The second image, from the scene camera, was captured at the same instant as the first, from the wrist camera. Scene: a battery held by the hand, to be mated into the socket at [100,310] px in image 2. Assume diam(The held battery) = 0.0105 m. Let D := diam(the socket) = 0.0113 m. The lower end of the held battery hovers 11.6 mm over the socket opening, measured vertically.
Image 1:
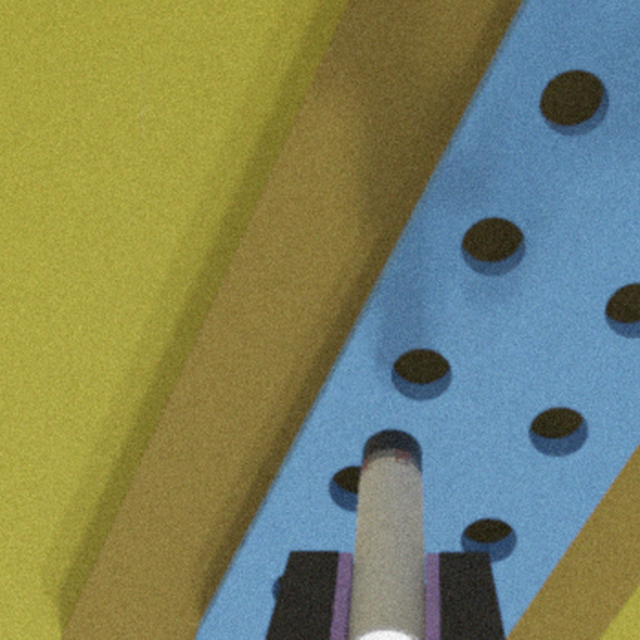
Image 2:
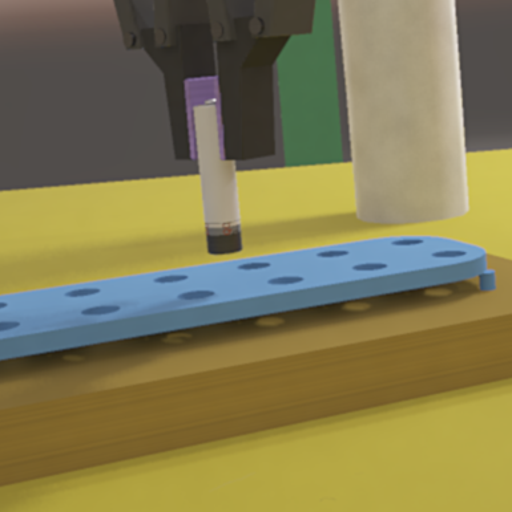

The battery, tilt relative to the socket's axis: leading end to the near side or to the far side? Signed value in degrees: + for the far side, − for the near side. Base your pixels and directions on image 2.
0
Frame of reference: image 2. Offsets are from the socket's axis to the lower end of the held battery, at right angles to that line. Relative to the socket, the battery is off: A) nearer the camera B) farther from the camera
B
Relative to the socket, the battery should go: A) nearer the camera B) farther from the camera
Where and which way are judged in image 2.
A
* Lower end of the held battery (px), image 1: (392,452)
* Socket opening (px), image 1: (493,247)
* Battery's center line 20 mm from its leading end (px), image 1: (389,532)
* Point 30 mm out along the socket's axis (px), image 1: (508,334)
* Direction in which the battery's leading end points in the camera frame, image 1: [0.00, -0.37, 0.93]
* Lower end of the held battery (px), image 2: (225,251)
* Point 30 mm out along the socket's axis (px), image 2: (90,206)
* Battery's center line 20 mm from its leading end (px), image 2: (218,185)
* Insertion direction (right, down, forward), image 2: [0.08, 0.99, 0.10]
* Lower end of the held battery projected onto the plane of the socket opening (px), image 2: (228,290)
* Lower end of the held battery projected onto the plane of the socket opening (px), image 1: (393,414)
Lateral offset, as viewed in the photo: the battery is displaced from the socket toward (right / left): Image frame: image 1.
Left
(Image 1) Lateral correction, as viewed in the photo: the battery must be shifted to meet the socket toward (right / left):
Right
